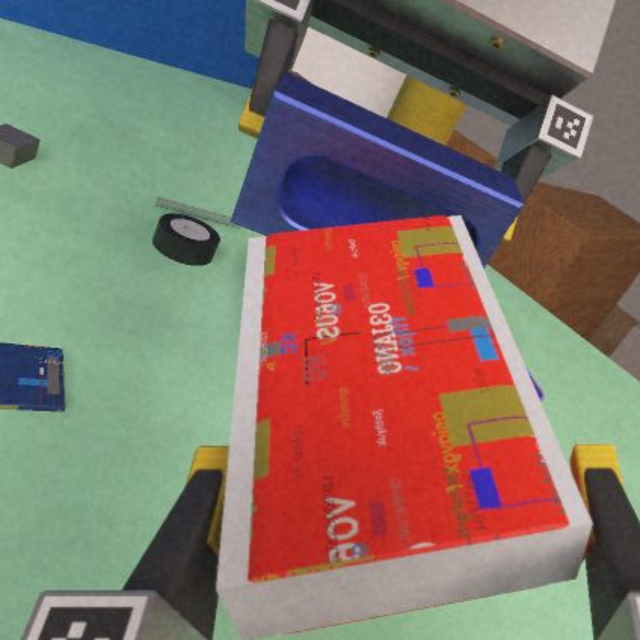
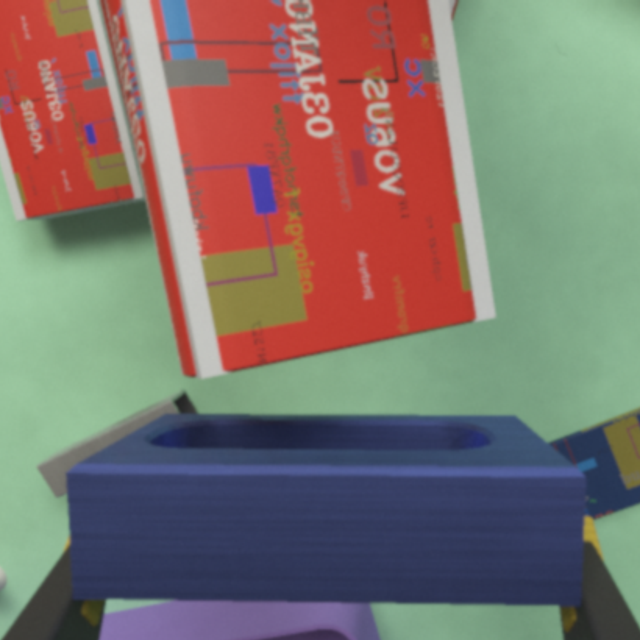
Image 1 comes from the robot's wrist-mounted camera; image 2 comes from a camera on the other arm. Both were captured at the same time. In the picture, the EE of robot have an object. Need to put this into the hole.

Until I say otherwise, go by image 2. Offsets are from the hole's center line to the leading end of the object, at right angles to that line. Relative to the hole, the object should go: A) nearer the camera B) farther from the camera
A
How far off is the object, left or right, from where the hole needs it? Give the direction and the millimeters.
4.2 mm right
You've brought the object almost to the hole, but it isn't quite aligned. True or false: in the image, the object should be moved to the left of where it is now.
True
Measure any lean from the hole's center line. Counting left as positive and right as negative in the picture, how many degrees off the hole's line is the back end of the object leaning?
10°
